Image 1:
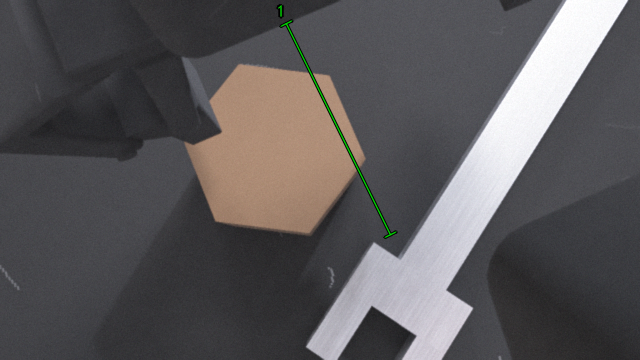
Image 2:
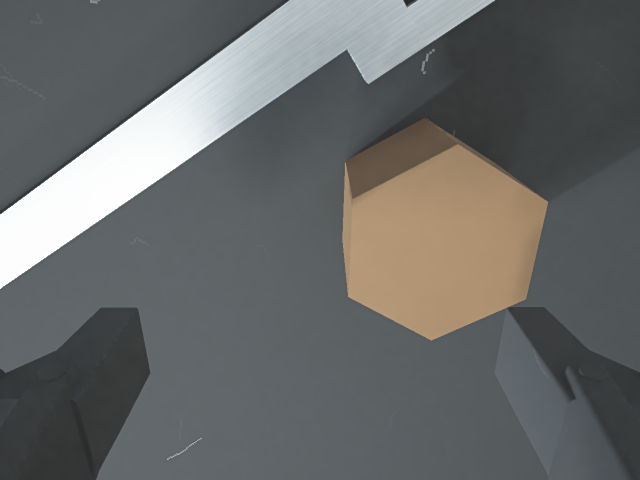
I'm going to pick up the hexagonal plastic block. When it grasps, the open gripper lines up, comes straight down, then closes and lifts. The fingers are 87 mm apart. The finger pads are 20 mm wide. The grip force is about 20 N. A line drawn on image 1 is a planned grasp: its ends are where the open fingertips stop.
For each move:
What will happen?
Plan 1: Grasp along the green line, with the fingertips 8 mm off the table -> A finger hits the wrench on the way in.
